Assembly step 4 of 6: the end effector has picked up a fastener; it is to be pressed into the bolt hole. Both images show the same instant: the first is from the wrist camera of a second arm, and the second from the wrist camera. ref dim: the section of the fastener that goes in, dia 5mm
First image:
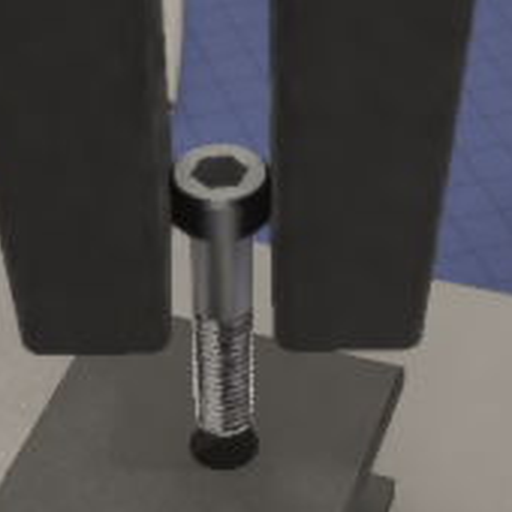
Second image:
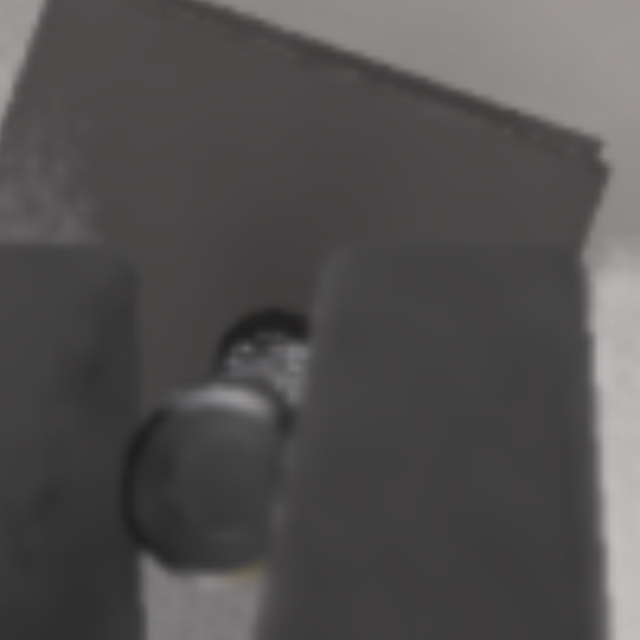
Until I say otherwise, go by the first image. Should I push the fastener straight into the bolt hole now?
Yes. It's lined up and straight, so push it straight in.

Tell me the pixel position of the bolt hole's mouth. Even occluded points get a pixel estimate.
(223, 444)

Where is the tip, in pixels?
(224, 417)

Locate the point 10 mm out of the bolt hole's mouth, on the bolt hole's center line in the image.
(221, 361)

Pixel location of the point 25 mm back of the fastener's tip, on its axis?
(219, 179)

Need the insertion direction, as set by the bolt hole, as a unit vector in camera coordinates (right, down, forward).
[0.02, 0.69, 0.73]

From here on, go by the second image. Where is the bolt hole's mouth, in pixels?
(274, 370)

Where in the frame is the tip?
(270, 385)

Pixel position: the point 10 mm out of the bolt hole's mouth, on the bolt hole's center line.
(256, 404)

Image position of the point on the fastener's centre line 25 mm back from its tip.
(218, 486)

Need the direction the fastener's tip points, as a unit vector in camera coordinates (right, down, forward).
[0.00, 0.05, 1.00]

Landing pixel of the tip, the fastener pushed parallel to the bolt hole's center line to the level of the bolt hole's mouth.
(276, 373)

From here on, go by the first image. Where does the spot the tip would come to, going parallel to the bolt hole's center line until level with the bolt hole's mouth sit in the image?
(225, 446)

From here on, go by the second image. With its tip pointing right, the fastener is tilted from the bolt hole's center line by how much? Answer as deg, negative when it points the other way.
0
